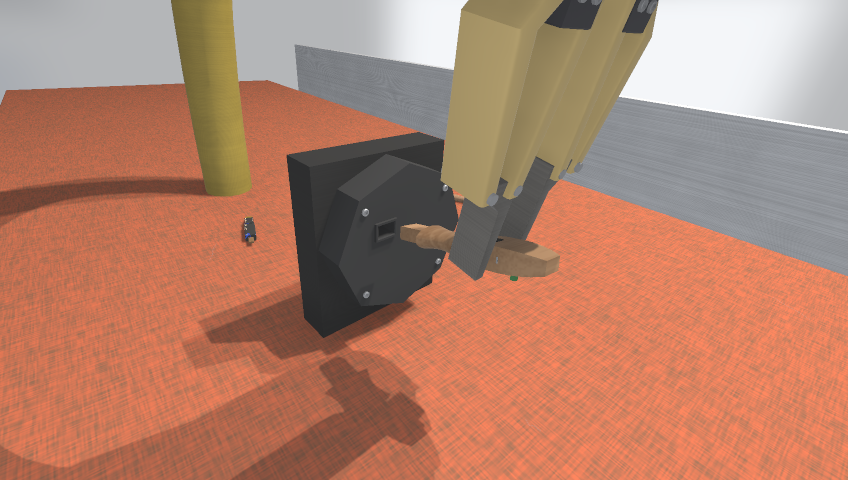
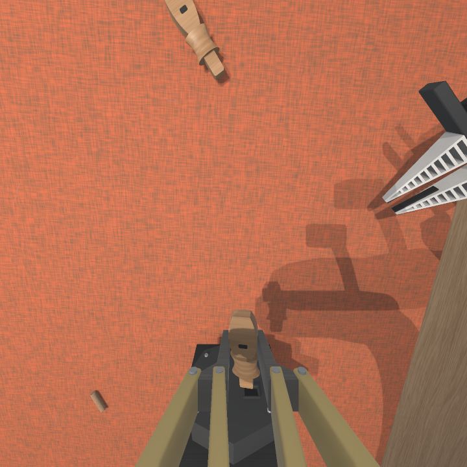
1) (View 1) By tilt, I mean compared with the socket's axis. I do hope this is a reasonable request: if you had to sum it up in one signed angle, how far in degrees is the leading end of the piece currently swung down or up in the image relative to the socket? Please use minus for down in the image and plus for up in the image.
-11°
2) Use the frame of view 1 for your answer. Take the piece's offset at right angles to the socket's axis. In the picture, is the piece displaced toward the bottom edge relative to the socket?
No
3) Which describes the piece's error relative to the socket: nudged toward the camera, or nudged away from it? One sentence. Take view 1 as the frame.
It's nudged away from the camera.
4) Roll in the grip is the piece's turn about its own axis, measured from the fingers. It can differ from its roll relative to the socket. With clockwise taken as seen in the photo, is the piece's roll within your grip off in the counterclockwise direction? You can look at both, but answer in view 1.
No
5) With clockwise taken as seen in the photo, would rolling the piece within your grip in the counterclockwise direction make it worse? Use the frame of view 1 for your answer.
No
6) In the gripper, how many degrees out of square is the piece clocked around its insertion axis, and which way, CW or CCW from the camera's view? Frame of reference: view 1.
10° CW
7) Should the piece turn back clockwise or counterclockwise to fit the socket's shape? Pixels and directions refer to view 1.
counterclockwise
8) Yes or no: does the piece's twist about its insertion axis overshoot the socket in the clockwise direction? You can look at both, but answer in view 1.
Yes
